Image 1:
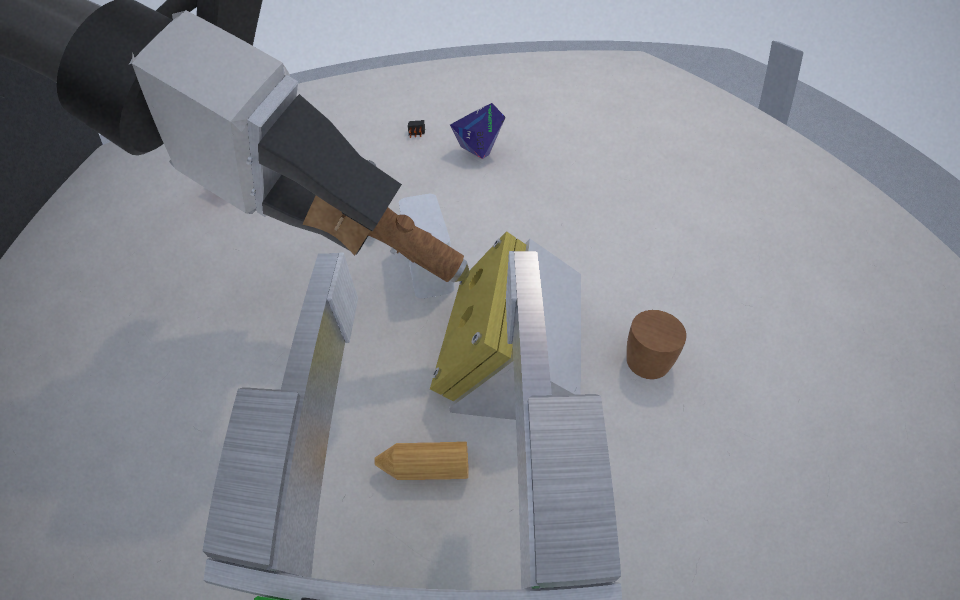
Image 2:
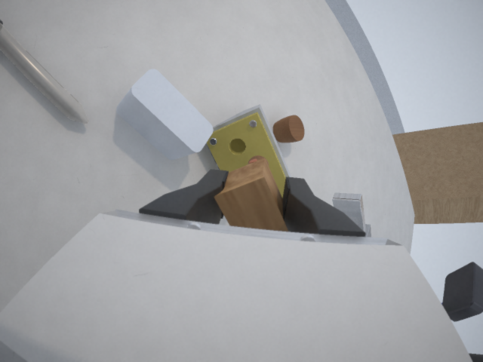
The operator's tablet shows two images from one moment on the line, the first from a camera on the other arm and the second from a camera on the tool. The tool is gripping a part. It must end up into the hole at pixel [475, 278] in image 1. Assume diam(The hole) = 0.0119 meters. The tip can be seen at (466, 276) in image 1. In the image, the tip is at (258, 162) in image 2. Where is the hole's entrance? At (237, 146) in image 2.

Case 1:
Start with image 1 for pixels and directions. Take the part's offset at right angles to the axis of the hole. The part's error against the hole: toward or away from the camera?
Toward
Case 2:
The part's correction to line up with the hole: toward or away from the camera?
Away
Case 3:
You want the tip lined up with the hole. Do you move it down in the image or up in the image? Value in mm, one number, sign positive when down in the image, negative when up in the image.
-1.1
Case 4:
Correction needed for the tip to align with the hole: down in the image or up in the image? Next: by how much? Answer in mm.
up, 1.1 mm
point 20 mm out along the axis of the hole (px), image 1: (441, 257)
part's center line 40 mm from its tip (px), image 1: (391, 229)
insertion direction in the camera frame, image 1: [0.82, 0.50, 0.29]
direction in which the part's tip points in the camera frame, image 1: [0.82, 0.50, 0.29]
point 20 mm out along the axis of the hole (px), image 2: (233, 154)
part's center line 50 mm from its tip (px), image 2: (255, 192)
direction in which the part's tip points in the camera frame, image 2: [0.09, -0.37, 0.92]
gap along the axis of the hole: 9.0 mm
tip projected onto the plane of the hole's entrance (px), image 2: (258, 158)
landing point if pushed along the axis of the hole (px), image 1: (483, 286)
